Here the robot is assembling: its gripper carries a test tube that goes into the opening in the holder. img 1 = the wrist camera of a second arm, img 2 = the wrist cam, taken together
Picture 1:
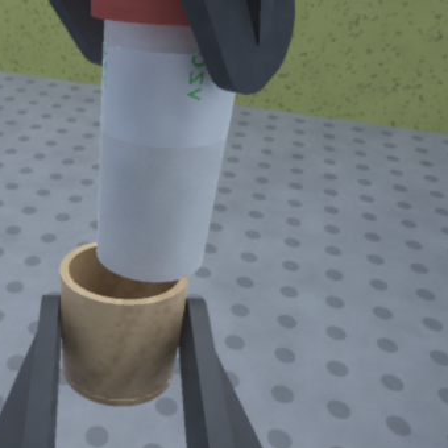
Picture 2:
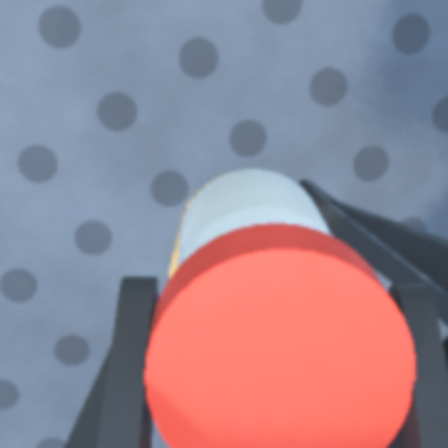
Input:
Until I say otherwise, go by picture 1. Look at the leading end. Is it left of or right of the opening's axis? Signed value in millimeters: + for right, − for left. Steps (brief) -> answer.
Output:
Leading end at [148, 256], opening at [124, 268]
Gap along the axis ≈ 0.5 mm
Pushed straight in, it lands at [148, 258]
Its miss has a component of 23.3 px right
Scale that way ≈ 3.92 px/mm
Offset = 23.3 / 3.92 = 5.9 mm
=> 5.9
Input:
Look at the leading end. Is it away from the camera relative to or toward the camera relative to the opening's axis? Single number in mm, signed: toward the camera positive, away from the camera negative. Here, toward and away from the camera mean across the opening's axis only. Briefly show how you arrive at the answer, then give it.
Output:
Picture 1: leading end at [148, 256], opening at [124, 268]
Picture 2: leading end at [251, 238], opening at [251, 281]
Let g be the gap along the axis, d the offset away from picture 1's camera, and s the offset to the right in picture 1
s ≈ 5.9 mm
In picture 1 it looks 3.5 mm out along the axis: 0.87 g + 0.49 d - 0.01 s = 3.5
In picture 2 it looks -8.1 mm out along the axis: 0.3 g - 0.75 d - 0.59 s = -8.1
Solving: g = 0.5 mm, d = 6.4 mm
=> -6.4
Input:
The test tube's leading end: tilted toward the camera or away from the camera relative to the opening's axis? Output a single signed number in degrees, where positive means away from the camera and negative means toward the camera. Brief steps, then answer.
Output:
If it were straight, the test tube would be seen about 62° from end-on
It's seen about 61° from end-on
Its tail end leans 62 - 61 = 1° toward the camera, so its leading end points away from the camera
=> 1
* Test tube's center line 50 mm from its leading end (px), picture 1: [174, 32]
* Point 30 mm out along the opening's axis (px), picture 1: [132, 146]
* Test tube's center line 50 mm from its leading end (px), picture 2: [271, 333]
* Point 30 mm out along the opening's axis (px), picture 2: [256, 335]
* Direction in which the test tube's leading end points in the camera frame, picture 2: [-0.02, -0.32, 0.95]
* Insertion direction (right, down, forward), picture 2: [0.01, -0.31, 0.95]
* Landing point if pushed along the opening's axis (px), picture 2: [251, 238]
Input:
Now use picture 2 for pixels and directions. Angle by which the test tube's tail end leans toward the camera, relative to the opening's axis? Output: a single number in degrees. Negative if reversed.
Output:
-1
